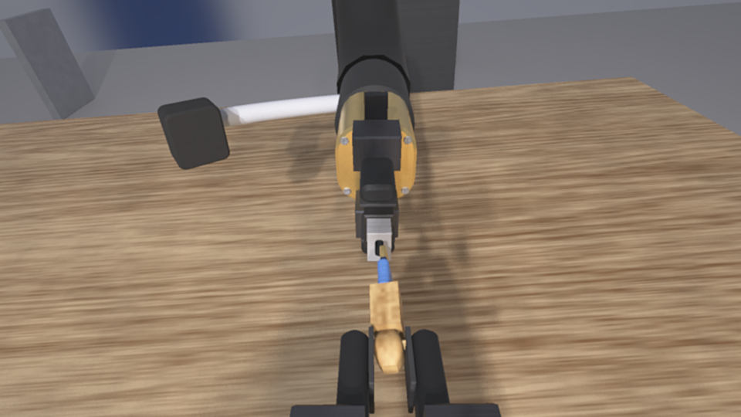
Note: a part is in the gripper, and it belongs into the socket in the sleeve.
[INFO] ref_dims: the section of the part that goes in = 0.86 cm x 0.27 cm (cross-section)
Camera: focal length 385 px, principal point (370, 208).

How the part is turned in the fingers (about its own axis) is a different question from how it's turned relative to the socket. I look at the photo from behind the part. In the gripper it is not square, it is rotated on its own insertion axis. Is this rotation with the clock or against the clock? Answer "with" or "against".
against
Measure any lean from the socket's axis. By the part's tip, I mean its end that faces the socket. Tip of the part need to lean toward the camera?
No
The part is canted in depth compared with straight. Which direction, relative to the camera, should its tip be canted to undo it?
Away from the camera
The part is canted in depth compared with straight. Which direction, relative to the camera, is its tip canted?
Toward the camera
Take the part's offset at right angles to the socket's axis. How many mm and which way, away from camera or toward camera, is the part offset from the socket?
4 mm toward the camera.
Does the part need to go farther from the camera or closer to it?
Farther from the camera, by 4 mm.
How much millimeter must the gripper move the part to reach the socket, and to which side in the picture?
2 mm to the left
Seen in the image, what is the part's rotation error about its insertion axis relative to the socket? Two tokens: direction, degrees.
anticlockwise 10
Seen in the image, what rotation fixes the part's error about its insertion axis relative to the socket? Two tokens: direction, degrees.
clockwise 10
